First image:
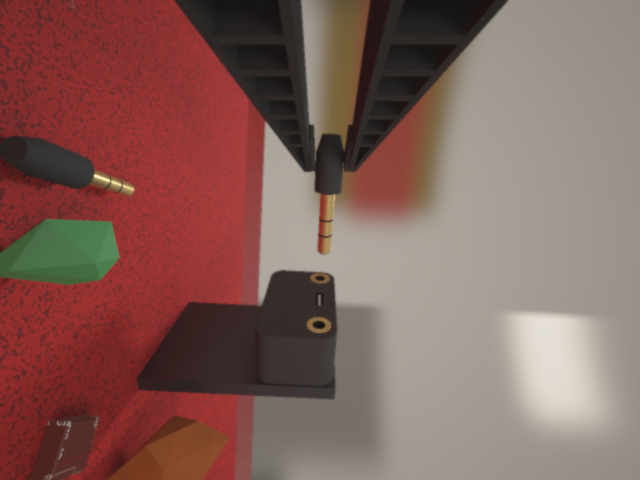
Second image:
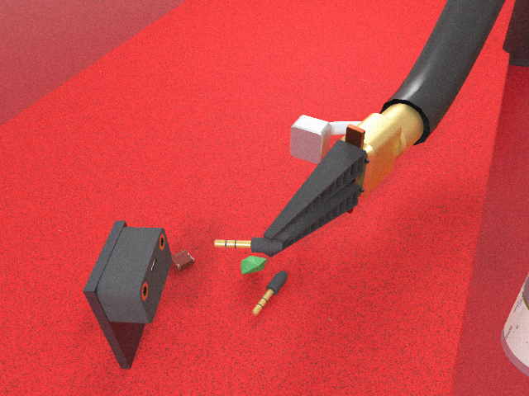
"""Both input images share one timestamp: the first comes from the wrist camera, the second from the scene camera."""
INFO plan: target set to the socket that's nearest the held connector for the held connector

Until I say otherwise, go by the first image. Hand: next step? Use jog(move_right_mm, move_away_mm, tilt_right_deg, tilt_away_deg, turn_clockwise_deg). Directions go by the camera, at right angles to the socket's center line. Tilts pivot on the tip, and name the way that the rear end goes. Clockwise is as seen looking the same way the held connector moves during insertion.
jog(0.0, 0.1, 0, 0, 0)
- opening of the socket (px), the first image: (319, 324)
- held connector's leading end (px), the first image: (323, 252)
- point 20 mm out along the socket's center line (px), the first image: (321, 292)
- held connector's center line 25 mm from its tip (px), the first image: (327, 202)
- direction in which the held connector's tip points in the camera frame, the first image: [-0.06, 0.92, 0.39]
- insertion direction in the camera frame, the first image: [-0.06, 0.92, 0.39]
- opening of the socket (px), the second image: (162, 242)
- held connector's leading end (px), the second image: (214, 243)
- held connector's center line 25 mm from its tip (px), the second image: (245, 244)
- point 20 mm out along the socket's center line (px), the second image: (186, 242)
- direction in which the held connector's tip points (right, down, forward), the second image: [-0.99, -0.02, 0.11]
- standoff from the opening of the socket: 42.7 mm
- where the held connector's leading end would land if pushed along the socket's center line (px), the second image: (162, 241)
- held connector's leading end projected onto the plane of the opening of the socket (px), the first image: (319, 325)
